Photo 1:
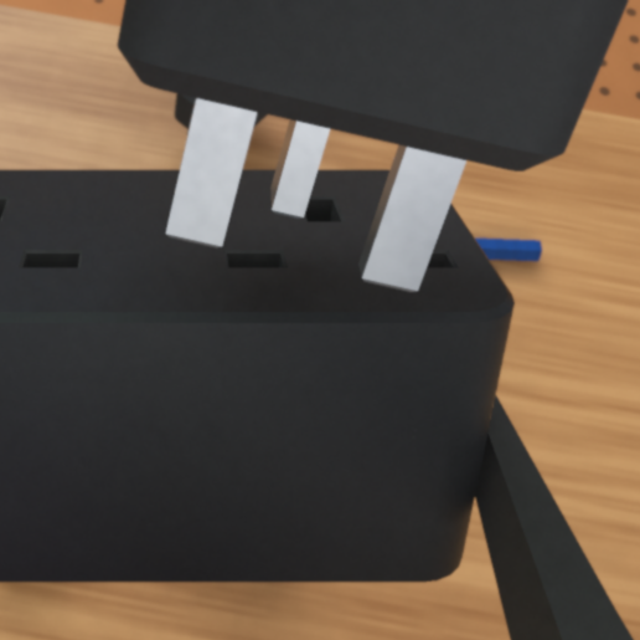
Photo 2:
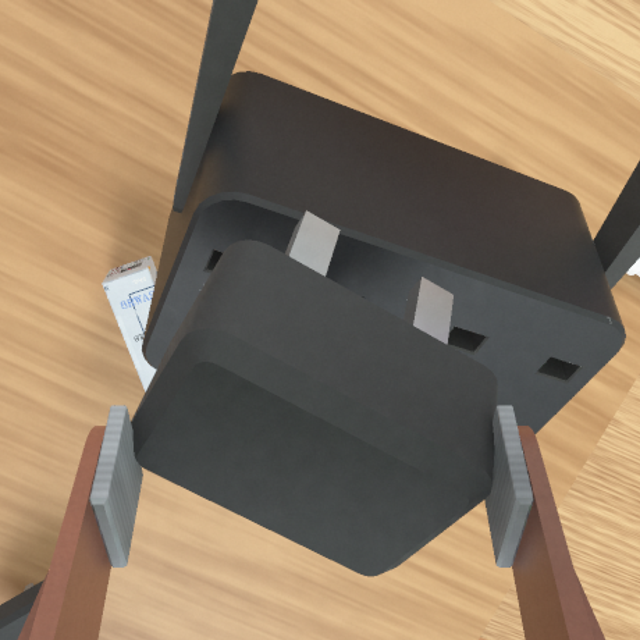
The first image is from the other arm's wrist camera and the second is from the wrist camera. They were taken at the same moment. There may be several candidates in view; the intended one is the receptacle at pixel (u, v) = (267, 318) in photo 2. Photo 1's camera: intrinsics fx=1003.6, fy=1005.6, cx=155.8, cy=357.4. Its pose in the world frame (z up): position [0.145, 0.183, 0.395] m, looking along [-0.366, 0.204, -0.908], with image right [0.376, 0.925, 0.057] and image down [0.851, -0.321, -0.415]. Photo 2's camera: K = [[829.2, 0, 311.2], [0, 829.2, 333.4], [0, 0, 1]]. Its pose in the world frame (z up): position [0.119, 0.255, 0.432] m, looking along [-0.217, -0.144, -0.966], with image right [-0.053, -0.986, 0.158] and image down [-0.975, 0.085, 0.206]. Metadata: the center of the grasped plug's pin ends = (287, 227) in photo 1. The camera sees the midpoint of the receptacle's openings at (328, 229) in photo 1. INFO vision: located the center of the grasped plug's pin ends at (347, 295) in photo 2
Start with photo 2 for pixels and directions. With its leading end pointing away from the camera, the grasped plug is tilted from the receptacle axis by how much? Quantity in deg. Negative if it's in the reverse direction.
3
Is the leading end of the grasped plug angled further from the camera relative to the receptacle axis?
yes
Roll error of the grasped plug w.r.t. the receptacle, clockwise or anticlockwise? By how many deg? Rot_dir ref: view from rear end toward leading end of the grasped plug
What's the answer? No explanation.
clockwise, 5°
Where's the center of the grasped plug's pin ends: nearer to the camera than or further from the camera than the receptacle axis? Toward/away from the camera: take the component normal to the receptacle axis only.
nearer
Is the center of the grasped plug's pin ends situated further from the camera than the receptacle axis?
no
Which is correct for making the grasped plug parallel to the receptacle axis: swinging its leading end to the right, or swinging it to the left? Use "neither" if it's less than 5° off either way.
left
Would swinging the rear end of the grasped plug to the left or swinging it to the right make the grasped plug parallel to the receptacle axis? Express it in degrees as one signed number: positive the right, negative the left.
11
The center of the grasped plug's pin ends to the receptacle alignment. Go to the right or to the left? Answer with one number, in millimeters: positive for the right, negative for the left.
-14.4
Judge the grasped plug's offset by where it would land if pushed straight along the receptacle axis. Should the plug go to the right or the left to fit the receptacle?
It should go to the left.
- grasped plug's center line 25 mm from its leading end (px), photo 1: (349, 14)
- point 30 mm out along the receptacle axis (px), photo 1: (349, 5)
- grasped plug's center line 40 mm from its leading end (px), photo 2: (297, 475)
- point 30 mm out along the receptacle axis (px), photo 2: (259, 445)
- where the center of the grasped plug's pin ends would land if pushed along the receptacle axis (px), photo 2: (346, 264)
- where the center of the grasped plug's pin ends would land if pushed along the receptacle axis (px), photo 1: (283, 289)
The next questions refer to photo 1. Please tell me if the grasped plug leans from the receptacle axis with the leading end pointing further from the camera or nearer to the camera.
nearer
